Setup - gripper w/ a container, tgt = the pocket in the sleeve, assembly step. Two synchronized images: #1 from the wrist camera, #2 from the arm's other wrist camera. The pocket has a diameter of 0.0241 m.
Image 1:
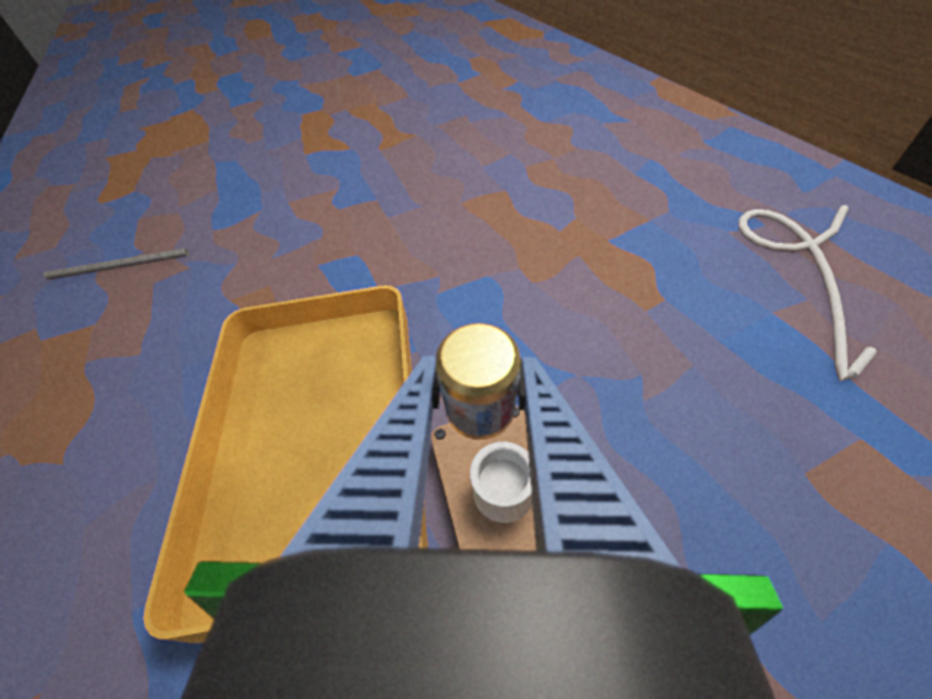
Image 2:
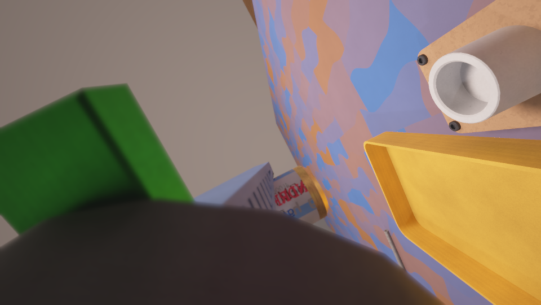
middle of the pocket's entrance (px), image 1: x=503, y=472
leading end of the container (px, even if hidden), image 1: x=480, y=409
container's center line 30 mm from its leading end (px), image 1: x=477, y=362
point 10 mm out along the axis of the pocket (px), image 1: x=503, y=463
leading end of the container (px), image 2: x=315, y=188
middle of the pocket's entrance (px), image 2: x=458, y=90
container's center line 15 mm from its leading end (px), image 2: x=282, y=205
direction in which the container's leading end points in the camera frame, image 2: [0.89, -0.44, 0.10]
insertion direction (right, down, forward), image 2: [0.90, -0.44, -0.01]
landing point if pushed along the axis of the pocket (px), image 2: x=480, y=107
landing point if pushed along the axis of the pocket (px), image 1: x=487, y=490

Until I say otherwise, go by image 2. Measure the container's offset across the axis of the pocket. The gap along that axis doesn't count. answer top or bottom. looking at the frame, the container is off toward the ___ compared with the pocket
bottom

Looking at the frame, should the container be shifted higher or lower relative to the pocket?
Higher

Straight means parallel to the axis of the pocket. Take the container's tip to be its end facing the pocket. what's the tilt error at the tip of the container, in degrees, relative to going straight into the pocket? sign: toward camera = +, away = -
-6°

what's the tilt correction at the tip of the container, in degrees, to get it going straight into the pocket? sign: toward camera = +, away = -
+6°

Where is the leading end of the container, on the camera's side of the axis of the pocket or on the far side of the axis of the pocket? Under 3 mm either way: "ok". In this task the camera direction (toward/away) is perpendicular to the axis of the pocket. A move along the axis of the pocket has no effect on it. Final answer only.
camera's side

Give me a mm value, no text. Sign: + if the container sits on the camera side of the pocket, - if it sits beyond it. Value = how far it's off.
4.0

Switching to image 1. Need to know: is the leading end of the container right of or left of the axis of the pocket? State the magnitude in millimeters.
left, 7.6 mm
